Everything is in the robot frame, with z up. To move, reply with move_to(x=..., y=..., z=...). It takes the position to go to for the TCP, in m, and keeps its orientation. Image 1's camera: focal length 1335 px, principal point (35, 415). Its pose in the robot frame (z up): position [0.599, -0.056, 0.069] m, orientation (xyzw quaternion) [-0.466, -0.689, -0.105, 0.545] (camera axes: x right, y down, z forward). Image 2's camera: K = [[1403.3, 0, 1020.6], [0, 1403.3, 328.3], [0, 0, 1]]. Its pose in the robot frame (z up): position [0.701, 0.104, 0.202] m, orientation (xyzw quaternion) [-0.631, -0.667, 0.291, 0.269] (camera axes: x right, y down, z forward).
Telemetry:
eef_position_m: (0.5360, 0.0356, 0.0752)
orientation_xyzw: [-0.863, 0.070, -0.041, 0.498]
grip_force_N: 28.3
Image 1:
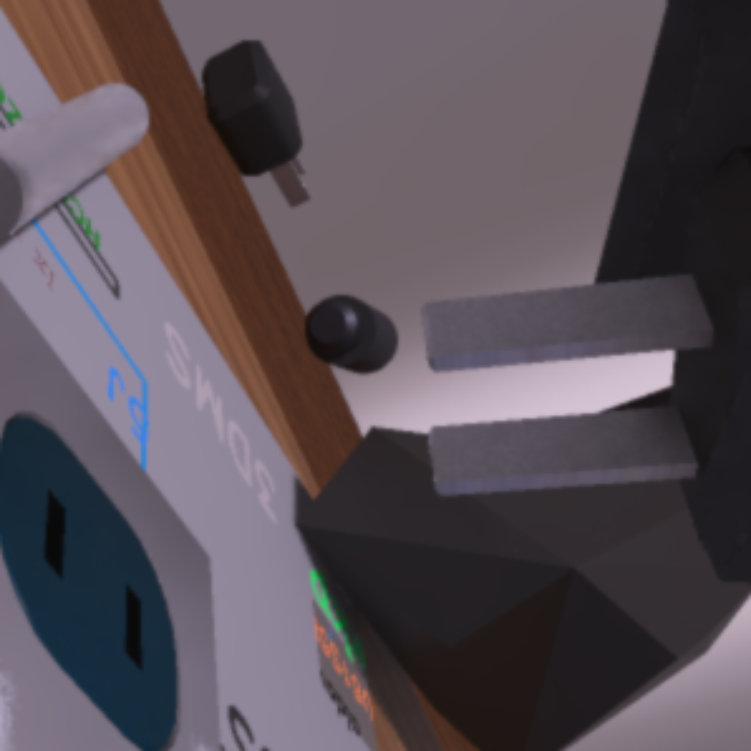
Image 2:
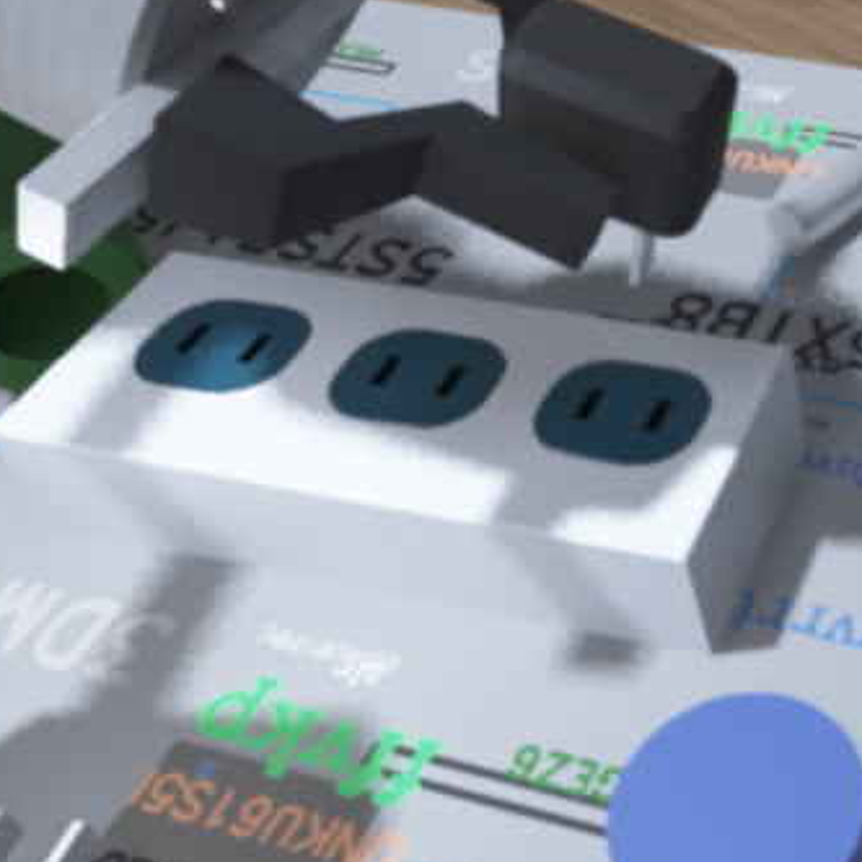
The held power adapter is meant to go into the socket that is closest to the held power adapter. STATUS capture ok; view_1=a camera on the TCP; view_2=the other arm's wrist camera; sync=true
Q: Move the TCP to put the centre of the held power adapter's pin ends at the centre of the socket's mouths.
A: move_to(x=0.5419, y=0.0346, z=0.0462)

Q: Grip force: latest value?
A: 28.3 N
